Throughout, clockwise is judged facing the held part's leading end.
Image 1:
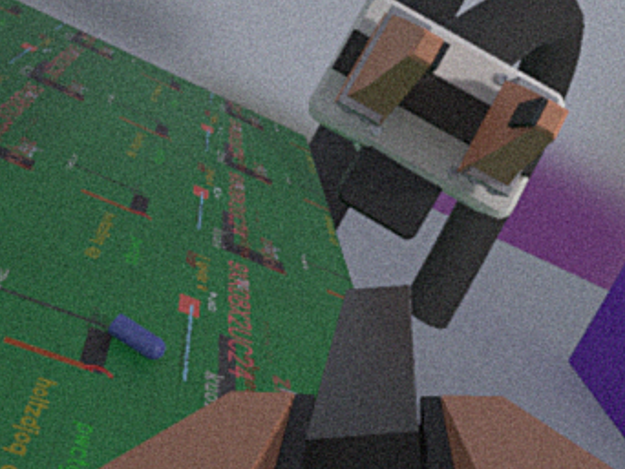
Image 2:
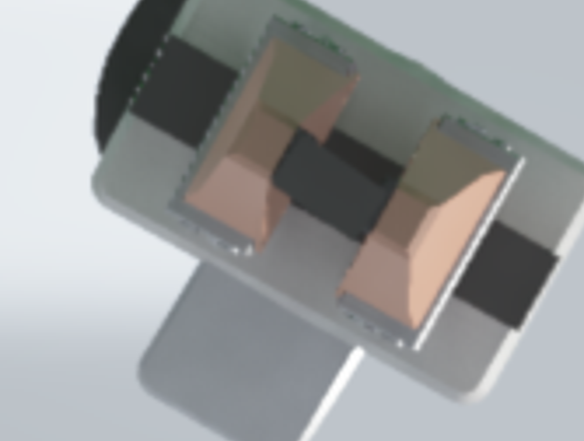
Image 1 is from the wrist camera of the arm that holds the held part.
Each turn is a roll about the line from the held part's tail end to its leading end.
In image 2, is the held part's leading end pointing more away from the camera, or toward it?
Toward
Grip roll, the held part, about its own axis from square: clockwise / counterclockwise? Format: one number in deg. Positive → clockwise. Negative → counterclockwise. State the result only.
6
